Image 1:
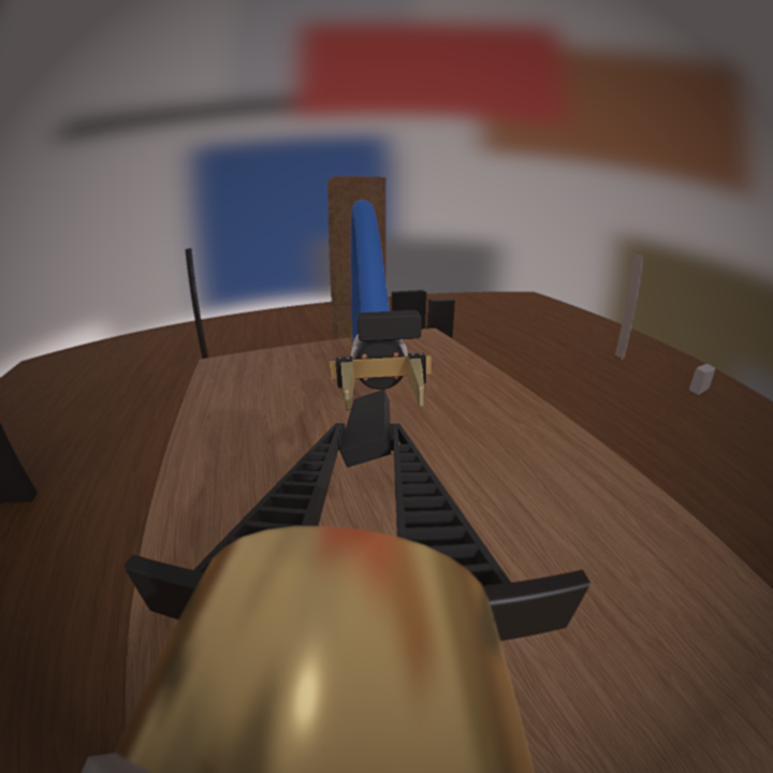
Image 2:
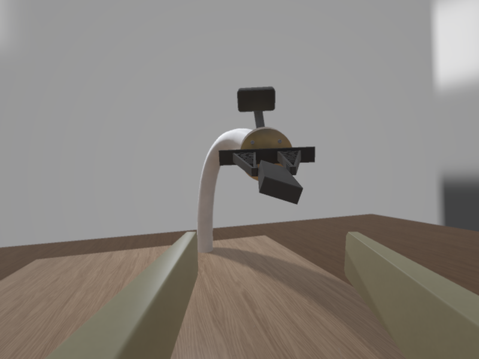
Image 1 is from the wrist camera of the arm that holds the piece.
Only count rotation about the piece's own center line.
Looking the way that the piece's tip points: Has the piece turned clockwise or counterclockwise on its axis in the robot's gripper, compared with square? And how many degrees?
20° counterclockwise
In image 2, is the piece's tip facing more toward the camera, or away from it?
toward
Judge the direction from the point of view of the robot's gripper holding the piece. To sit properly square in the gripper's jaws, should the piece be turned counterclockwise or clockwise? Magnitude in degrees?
20° clockwise
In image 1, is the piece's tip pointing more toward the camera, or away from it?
away
